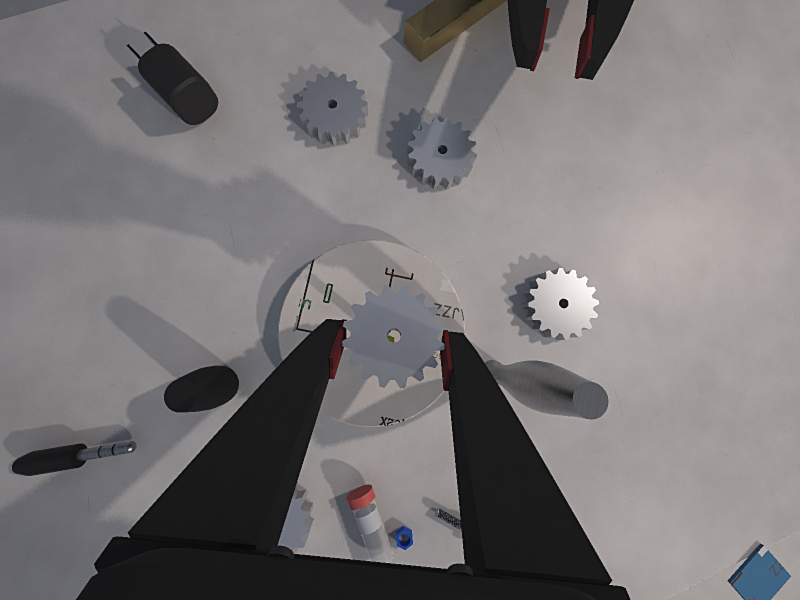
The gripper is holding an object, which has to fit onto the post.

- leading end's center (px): [393, 336]
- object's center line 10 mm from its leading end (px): [394, 335]
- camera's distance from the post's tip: 17.8 cm
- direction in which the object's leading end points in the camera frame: [-0.03, 0.17, 0.99]

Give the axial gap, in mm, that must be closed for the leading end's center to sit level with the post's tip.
Can't tell exactly from nearly end-on: probably 6 to 25 mm. A side view would settle it.
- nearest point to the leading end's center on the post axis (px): [388, 341]
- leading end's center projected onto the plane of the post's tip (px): [392, 337]

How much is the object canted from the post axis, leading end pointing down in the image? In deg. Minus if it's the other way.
3

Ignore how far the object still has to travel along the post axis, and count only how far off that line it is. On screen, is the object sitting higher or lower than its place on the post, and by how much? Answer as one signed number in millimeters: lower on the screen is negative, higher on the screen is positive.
+2.1 mm

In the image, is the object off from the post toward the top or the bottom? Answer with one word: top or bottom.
top
